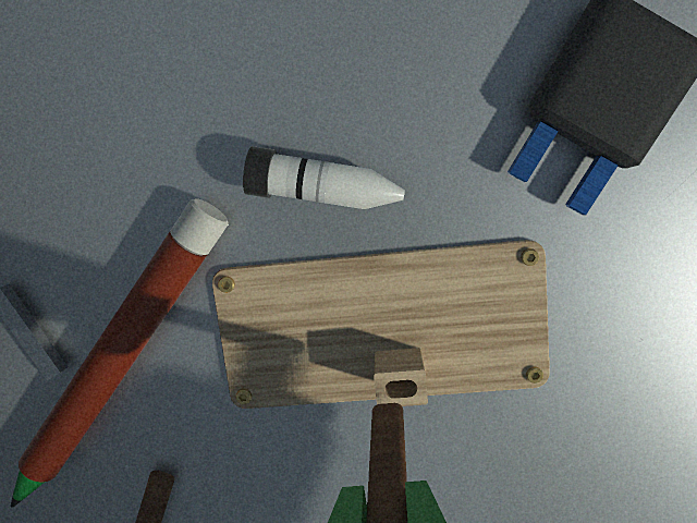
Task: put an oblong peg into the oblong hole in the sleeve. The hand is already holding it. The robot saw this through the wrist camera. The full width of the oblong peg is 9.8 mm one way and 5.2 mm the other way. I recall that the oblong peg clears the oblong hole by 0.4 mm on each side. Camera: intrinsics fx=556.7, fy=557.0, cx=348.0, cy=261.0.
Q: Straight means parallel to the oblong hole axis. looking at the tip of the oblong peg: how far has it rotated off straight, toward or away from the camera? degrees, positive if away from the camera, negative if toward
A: -3°
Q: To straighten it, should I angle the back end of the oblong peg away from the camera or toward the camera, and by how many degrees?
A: Toward the camera, 3 degrees
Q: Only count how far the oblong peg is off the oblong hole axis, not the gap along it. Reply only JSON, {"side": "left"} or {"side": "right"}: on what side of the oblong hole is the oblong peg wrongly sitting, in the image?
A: {"side": "left"}
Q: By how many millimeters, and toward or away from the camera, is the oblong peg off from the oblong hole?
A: 3.4 mm away from the camera.
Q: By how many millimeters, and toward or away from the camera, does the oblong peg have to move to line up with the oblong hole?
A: 3.4 mm toward the camera.
